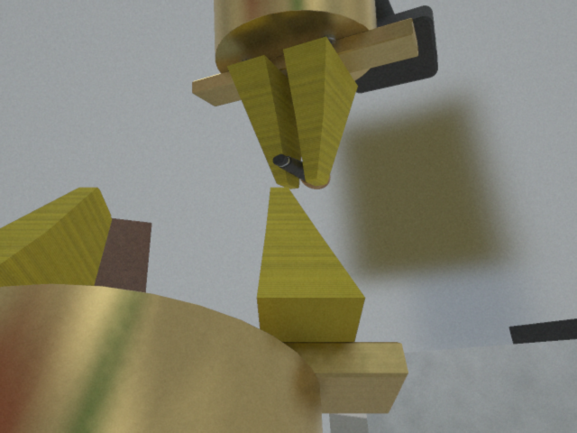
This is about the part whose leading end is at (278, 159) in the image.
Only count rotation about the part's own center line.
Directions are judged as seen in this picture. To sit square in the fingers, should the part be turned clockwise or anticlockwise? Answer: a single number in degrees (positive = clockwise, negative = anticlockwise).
18
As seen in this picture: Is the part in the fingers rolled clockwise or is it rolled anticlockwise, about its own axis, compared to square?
Anticlockwise
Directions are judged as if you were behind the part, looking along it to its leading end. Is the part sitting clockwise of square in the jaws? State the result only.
Yes
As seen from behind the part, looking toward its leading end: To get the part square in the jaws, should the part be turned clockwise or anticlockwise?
Anticlockwise
